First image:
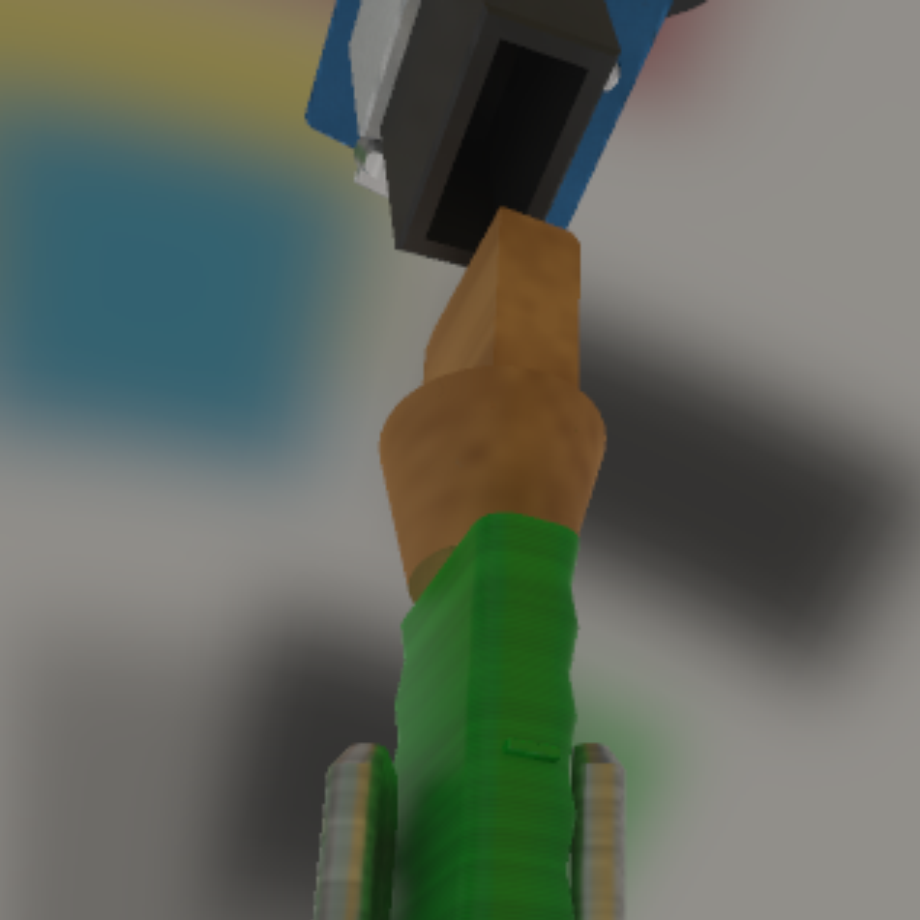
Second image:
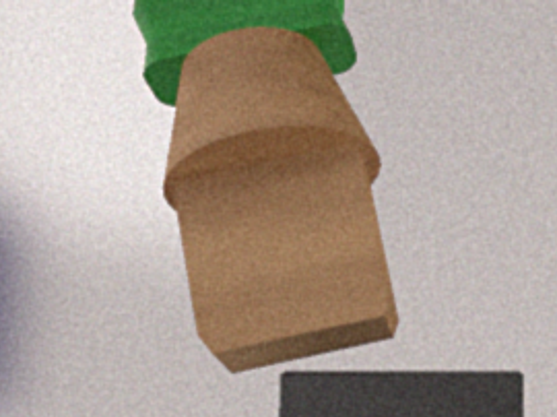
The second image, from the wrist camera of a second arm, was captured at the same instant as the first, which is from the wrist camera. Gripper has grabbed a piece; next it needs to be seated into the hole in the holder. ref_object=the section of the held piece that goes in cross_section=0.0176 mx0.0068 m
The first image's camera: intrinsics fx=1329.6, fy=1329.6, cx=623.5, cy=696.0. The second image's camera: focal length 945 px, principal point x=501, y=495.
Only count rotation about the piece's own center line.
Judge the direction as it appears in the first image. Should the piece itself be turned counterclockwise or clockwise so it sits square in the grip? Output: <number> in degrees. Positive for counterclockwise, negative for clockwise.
26.2
